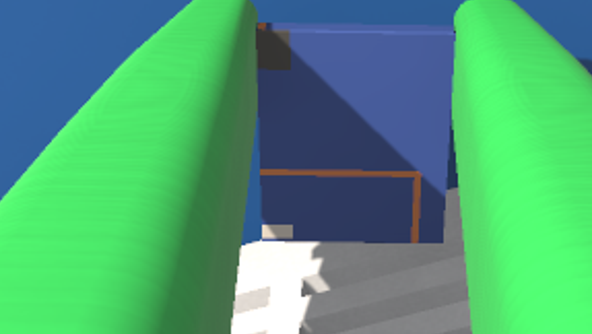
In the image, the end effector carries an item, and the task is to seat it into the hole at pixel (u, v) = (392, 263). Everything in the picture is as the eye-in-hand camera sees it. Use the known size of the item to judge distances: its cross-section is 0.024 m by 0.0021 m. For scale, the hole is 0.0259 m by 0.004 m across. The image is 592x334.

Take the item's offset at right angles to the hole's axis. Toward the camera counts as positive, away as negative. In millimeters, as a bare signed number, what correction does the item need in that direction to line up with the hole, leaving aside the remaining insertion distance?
1.6
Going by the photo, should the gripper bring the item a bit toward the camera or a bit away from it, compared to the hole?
A bit toward the camera, 1.6 mm.
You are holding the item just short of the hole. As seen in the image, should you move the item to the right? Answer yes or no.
Yes
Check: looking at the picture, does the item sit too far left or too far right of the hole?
Too far left
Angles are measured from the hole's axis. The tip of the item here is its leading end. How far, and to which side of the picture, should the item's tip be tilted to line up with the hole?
20° to the right
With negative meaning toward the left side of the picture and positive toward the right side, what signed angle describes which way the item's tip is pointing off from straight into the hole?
-20°
